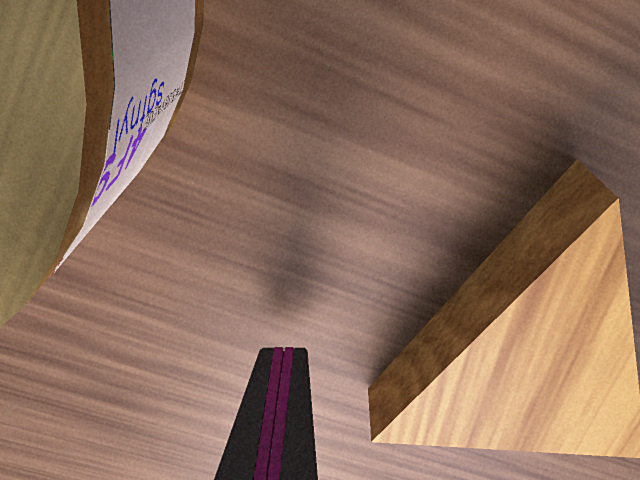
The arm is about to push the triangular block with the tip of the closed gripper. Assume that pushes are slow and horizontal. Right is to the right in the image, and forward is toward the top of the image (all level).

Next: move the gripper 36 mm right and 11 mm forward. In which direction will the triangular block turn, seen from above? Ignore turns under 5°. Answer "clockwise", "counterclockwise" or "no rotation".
clockwise
